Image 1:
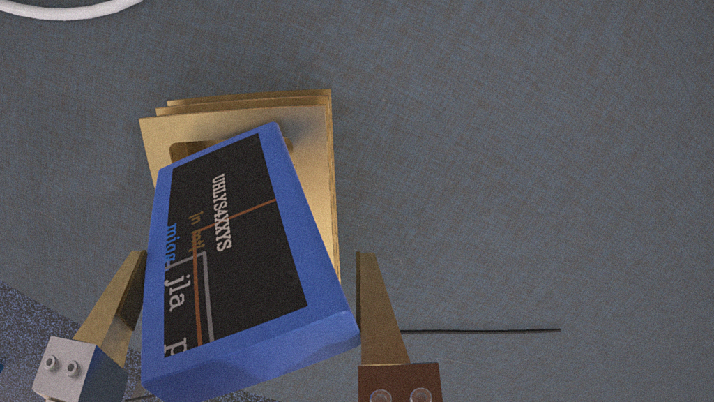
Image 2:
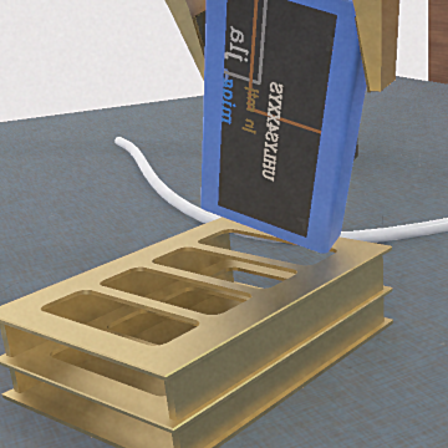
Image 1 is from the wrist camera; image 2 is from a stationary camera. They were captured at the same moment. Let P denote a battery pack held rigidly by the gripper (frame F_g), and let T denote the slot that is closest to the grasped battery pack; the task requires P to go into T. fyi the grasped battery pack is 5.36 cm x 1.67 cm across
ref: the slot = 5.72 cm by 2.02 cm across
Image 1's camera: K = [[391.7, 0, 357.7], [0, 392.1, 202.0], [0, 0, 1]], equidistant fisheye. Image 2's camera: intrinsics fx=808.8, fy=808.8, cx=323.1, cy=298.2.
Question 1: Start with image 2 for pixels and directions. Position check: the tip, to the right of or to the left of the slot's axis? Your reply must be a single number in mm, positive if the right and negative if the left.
2.7
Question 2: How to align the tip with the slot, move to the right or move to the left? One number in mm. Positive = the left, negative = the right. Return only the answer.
2.7
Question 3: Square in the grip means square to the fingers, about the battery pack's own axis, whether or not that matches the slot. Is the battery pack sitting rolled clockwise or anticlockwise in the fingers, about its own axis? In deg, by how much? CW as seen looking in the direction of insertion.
Anticlockwise, 11.3 degrees
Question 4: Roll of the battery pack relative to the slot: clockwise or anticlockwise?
Anticlockwise
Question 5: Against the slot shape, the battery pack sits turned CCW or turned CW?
CCW
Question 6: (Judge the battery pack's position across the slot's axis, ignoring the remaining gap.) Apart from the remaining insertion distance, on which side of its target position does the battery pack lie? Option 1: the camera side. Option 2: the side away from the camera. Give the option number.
2
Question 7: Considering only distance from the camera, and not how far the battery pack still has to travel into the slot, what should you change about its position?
Move it closer to the camera
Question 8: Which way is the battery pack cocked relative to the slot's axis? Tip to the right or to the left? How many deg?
Left, 8.0 degrees
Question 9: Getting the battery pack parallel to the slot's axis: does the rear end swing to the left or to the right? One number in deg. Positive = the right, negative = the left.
-8.0
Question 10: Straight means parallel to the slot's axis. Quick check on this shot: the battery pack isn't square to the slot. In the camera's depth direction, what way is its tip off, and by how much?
Away from the camera, 19.7°
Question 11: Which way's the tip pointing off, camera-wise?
Away from the camera.
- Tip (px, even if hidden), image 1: x=222, y=161
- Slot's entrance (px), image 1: x=229, y=161
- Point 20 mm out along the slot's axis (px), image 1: x=215, y=181
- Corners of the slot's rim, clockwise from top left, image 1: x=167, y=143, x=292, y=136, x=296, y=180, x=176, y=184
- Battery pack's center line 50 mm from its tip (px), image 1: x=230, y=242
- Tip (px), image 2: x=270, y=220
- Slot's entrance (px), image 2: x=265, y=246
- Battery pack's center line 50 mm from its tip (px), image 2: x=282, y=103
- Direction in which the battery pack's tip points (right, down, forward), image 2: [-0.12, 0.74, 0.66]
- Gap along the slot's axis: 9.0 mm
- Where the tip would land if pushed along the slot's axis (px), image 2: x=272, y=243
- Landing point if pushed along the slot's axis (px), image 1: x=228, y=152
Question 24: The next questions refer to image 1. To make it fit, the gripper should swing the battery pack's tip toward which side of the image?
Right
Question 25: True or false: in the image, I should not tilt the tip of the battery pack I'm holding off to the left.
True
